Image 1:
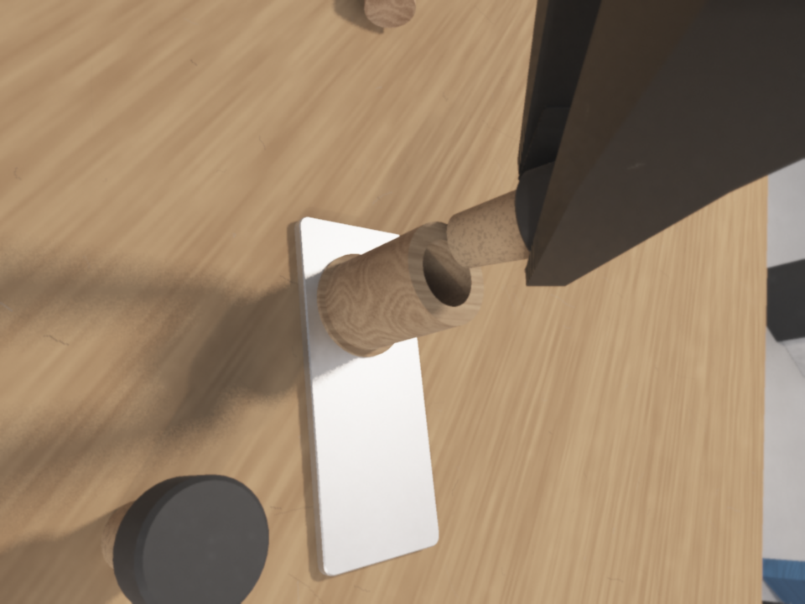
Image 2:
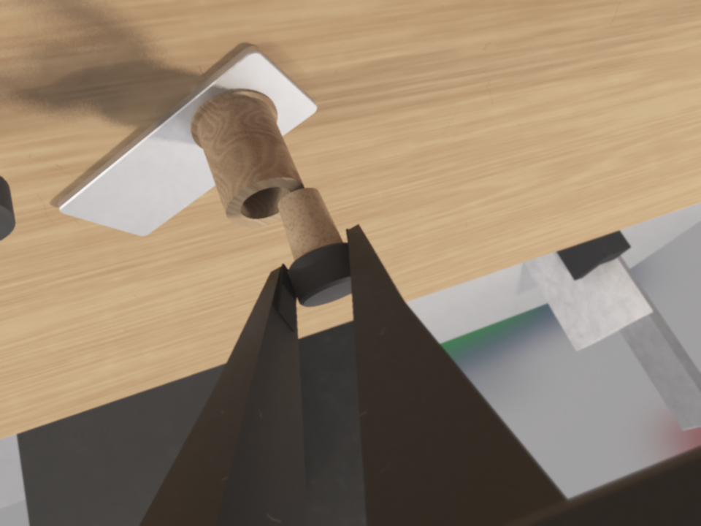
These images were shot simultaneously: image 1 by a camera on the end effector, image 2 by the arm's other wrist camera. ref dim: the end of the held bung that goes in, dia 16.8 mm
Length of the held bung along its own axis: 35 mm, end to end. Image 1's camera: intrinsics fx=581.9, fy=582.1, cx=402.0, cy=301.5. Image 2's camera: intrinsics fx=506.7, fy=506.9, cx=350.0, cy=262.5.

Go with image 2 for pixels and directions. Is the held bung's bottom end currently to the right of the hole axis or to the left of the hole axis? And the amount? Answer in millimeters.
Right, 10.3 mm
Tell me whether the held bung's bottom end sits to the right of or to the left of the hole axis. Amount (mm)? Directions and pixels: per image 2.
Right, 10.3 mm
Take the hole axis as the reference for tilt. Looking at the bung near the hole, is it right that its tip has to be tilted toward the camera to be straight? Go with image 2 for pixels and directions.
No
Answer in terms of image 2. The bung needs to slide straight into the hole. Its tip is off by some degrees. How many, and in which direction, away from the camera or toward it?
7 degrees, toward the camera.
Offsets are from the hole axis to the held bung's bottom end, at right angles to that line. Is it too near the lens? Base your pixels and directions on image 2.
No
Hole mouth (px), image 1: (448, 272)
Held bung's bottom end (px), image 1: (464, 240)
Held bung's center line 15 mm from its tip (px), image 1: (513, 226)
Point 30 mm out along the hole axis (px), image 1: (547, 235)
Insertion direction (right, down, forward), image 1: [-0.66, 0.23, 0.71]
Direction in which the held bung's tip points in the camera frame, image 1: [-0.74, 0.16, 0.65]
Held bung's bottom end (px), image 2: (298, 199)
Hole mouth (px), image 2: (266, 203)
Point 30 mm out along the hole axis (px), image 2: (297, 281)
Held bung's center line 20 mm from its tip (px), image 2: (319, 252)
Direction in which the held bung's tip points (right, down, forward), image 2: [-0.36, -0.90, 0.25]
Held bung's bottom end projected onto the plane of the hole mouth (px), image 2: (296, 194)
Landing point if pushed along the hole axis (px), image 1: (458, 242)
